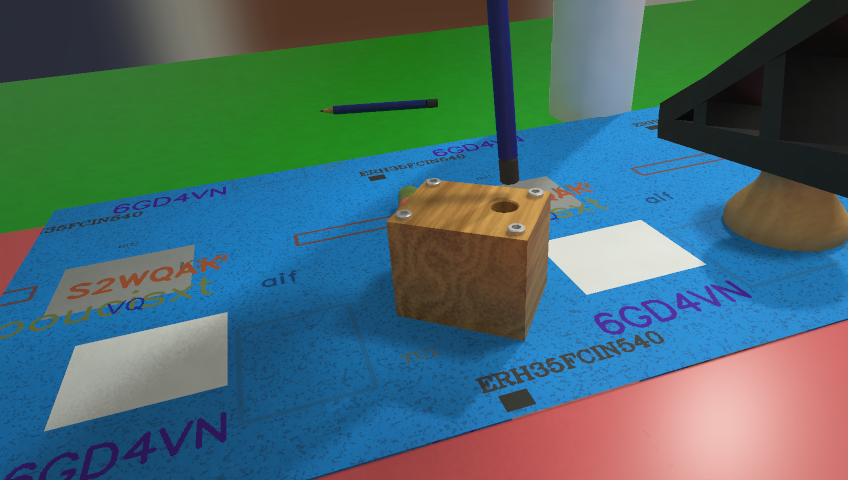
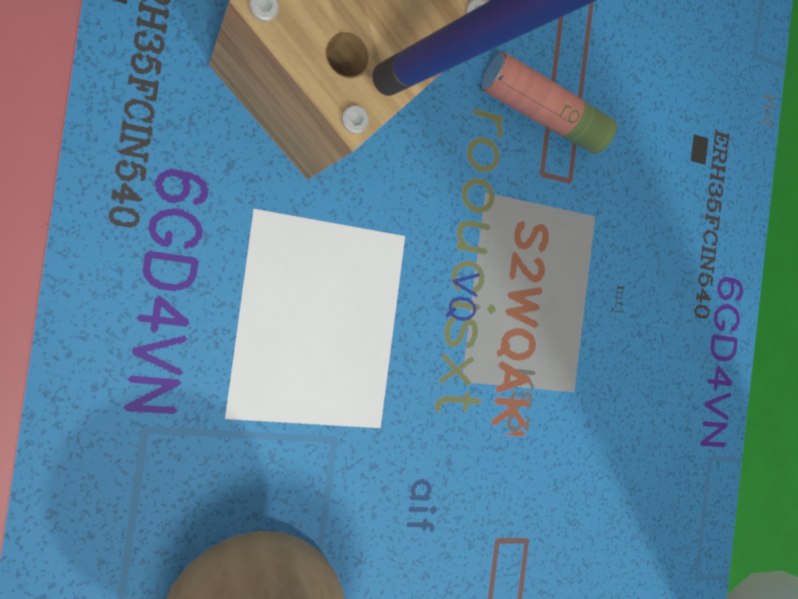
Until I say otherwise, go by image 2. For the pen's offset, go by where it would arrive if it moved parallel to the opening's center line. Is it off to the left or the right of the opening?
right

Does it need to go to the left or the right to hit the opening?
left

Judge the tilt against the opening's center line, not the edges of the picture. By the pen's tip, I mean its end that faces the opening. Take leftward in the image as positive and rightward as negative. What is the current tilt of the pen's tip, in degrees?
9°

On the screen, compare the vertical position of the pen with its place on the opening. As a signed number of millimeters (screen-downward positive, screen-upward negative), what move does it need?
-7.3 mm
